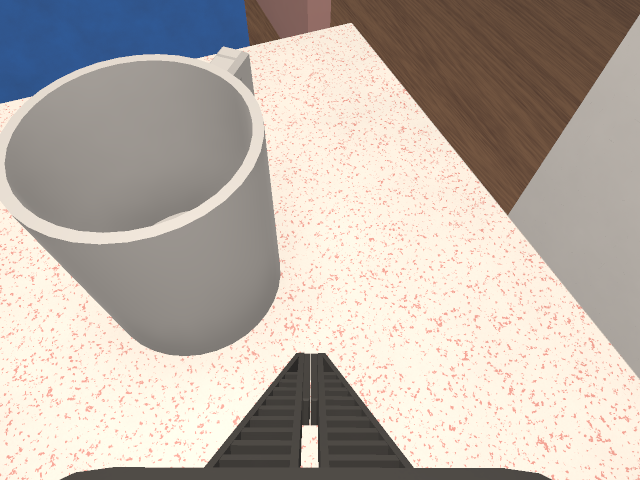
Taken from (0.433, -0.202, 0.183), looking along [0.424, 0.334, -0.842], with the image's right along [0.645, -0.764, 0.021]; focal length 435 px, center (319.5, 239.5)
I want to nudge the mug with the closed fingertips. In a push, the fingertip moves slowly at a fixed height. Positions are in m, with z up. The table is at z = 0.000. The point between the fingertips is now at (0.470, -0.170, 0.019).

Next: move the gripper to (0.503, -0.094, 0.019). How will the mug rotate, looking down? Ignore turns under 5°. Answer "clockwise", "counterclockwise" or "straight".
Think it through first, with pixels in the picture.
The push goes from (310, 364) to (233, 206).
In the picture, it goes mostly up.
The center of mass is at (184, 217). Projected to the push's height, it's at (194, 242).
The push's line passes right of the center of mass.
Pushing up, right of the center of mass, turns it counterclockwise.
Answer: counterclockwise

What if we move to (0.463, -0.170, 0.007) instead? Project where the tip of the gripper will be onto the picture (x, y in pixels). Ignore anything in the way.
(299, 386)
